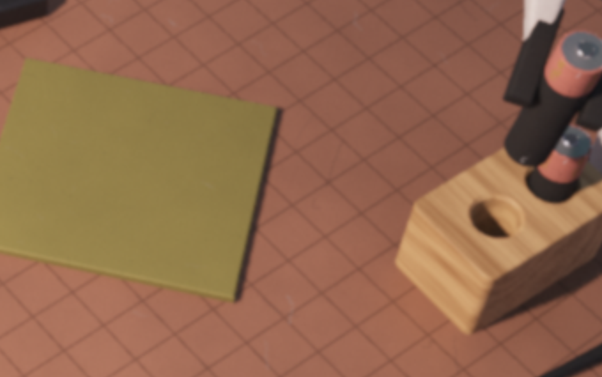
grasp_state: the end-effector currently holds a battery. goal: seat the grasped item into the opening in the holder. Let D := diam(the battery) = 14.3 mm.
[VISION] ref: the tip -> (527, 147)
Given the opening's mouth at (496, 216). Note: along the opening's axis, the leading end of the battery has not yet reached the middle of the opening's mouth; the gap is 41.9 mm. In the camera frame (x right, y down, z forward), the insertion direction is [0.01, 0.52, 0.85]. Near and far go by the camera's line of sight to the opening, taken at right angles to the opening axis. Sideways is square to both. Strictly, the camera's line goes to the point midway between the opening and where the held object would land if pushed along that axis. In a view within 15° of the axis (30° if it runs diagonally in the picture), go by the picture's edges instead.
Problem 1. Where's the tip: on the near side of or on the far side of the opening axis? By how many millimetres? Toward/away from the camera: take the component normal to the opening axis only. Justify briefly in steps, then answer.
Tip at (527, 147), opening at (496, 216)
Gap along the axis ≈ 41.9 mm
Pushed straight in, it lands at (493, 231)
Its miss has a component of 15.0 px to the near side
Scale that way ≈ 2.46 px/mm
Offset = 15.0 / 2.46 = 6.1 mm
Final answer: near side, 6.1 mm

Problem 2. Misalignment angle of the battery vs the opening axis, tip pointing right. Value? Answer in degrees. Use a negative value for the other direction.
-5

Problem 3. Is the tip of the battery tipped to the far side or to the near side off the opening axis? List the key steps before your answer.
If it were straight, the battery would be seen about 42° from end-on
It's seen about 37° from end-on
Its back end leans 42 - 37 = 5° to the near side, so its tip points to the far side
Final answer: far side
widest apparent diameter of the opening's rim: 51 px
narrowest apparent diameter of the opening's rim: 39 px
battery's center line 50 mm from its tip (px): (584, 51)
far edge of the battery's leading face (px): (534, 129)
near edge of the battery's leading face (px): (519, 165)
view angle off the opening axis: 40°
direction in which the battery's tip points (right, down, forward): [-0.04, 0.41, 0.91]
